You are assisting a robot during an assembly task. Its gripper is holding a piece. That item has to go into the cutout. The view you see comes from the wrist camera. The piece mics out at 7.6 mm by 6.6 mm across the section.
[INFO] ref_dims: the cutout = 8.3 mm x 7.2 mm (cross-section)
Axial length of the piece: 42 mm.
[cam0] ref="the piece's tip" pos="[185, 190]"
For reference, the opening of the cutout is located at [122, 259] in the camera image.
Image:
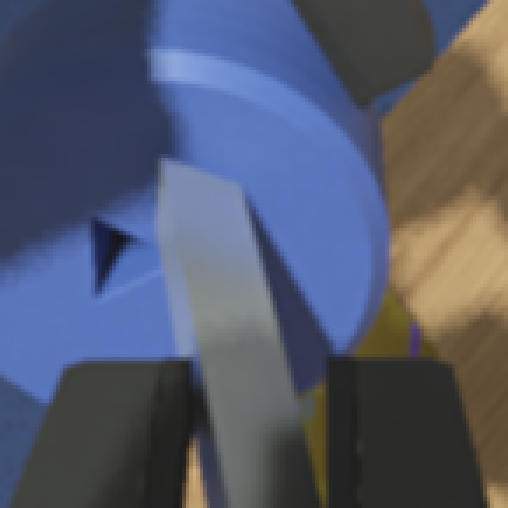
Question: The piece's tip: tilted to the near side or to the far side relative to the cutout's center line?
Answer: near side
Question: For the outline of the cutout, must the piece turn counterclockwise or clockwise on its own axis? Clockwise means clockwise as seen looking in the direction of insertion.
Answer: counterclockwise
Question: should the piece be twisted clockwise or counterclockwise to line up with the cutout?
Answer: counterclockwise
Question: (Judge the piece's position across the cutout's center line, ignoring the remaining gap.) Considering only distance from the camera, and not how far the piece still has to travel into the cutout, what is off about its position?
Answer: It is too close to the camera
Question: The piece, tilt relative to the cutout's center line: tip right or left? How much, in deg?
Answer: left, 14.8°
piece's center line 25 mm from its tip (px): [245, 474]
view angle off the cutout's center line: 39.1°
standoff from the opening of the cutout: 1.2 mm
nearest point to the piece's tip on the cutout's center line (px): [120, 269]
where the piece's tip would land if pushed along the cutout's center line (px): [187, 181]
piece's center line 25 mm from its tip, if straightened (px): [150, 437]
